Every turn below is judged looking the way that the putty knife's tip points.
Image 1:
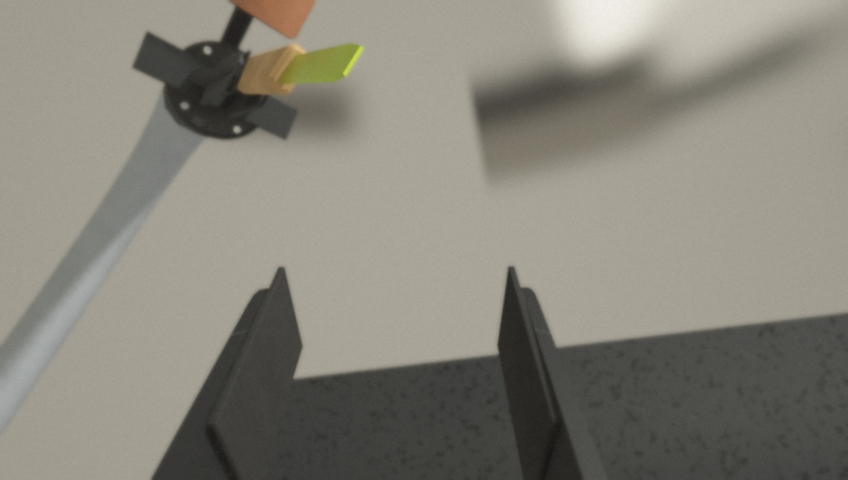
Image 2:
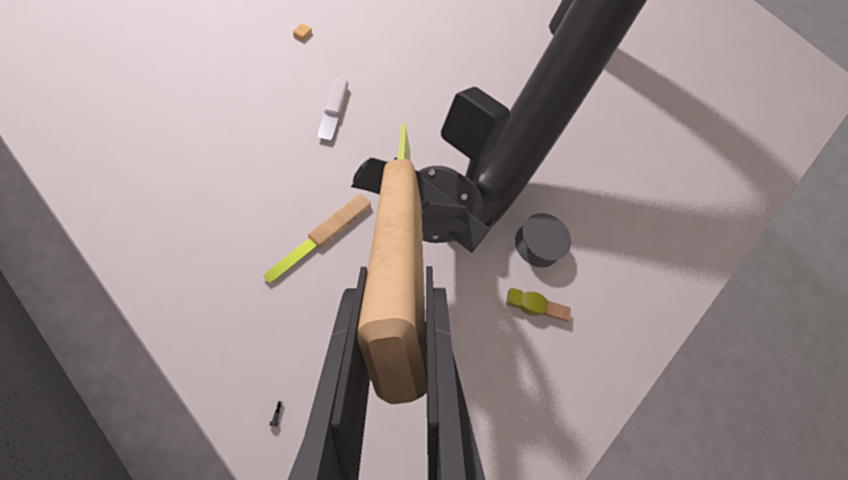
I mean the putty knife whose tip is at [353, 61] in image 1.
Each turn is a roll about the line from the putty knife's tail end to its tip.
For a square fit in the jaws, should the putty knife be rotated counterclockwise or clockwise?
clockwise

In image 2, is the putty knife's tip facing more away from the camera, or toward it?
away

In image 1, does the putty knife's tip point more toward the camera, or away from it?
toward
